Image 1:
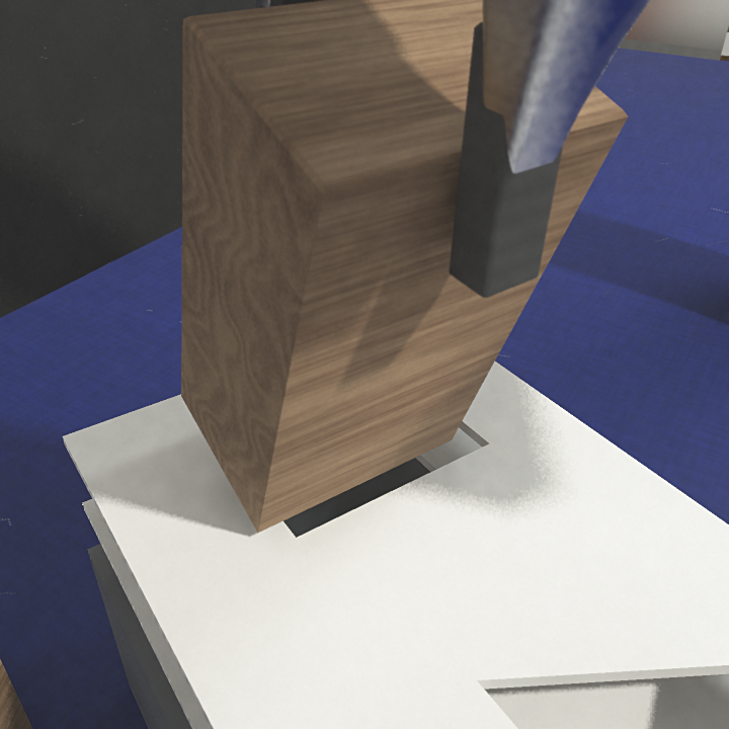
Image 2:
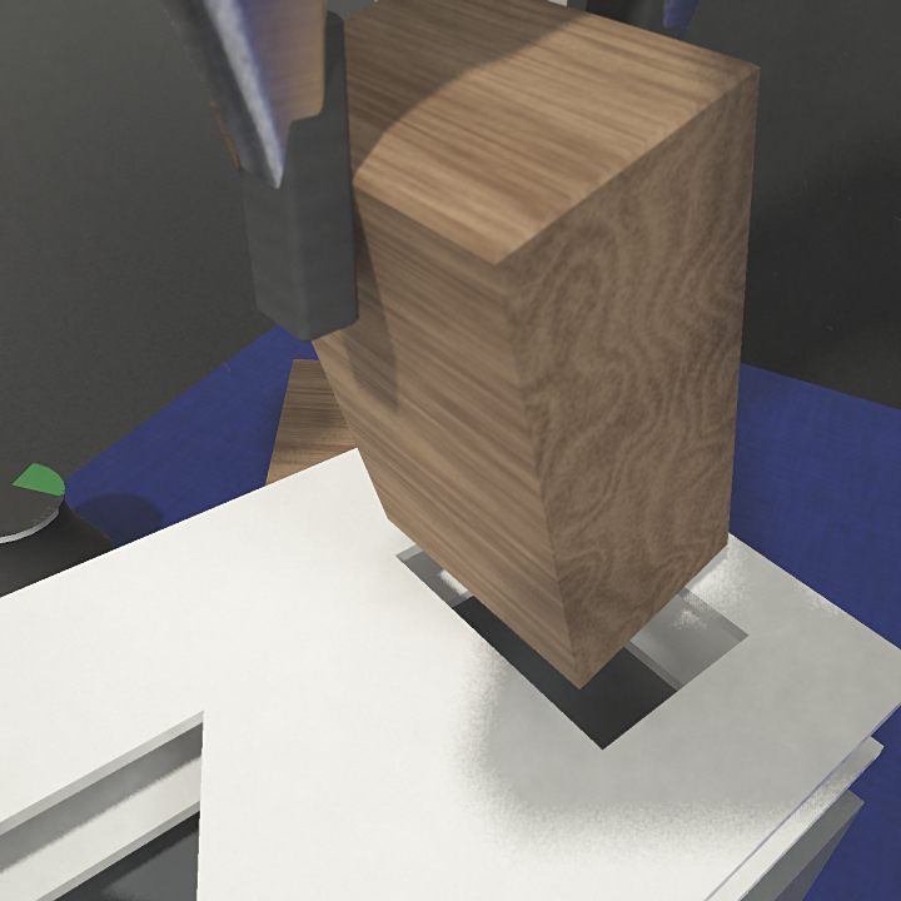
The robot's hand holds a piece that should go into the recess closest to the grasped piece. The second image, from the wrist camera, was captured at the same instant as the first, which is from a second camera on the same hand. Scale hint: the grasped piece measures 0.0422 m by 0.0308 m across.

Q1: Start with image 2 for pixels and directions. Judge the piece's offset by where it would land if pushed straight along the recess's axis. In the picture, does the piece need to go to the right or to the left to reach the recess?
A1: It needs to go to the right.

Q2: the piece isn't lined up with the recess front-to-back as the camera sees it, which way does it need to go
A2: forward, toward the camera

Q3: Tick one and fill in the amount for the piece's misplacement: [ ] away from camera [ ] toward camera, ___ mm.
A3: Away from camera, 5 mm

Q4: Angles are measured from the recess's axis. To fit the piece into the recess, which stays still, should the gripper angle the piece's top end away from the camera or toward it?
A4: Angle the top end 16 degrees away from the camera.

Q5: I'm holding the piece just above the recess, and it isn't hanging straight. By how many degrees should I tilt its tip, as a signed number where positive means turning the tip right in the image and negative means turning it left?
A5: -12°
